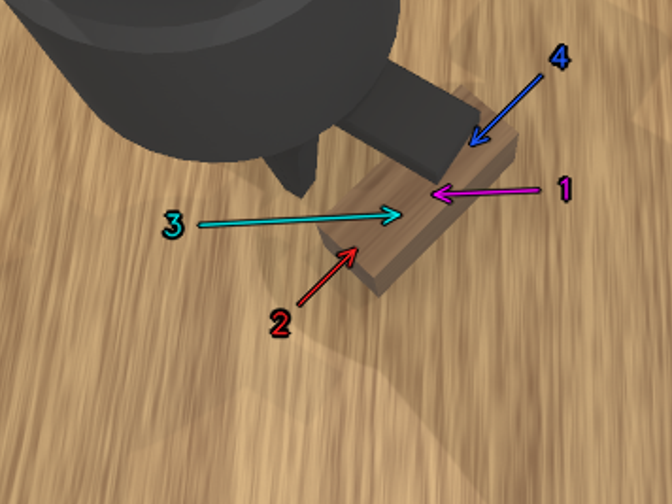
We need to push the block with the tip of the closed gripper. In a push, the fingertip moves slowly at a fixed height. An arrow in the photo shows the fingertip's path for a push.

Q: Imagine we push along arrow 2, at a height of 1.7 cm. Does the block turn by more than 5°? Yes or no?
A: No
